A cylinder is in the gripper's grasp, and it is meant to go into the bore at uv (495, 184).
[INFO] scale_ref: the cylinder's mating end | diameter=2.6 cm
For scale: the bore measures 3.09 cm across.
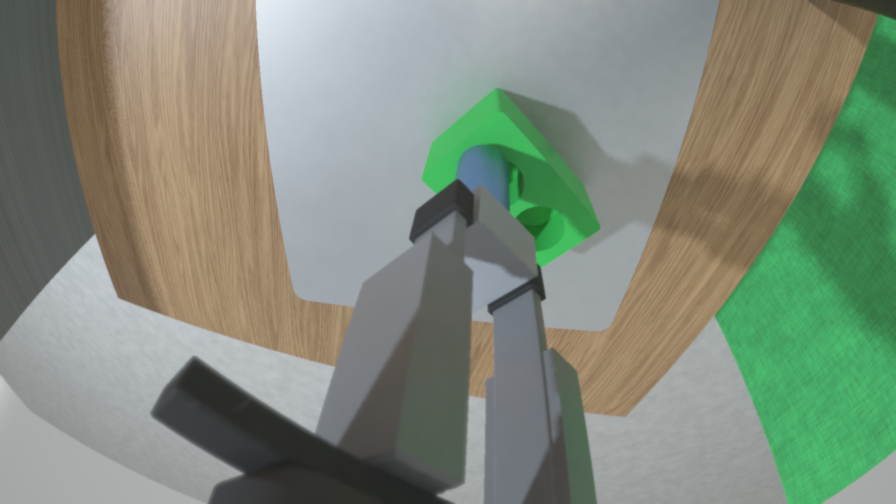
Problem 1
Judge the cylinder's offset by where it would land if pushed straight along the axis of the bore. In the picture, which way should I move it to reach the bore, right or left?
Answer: right
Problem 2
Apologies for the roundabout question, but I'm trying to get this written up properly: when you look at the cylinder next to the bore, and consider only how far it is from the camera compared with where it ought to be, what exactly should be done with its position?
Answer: Move it farther from the camera
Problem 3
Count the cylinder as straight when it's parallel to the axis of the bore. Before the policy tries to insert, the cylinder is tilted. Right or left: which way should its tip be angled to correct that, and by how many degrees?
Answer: Left, 2 degrees
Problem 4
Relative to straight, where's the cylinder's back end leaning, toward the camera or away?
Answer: It's leaning away from the camera.
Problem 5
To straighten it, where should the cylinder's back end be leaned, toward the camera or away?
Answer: It should be leaned toward the camera.
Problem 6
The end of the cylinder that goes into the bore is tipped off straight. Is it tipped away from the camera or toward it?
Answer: toward
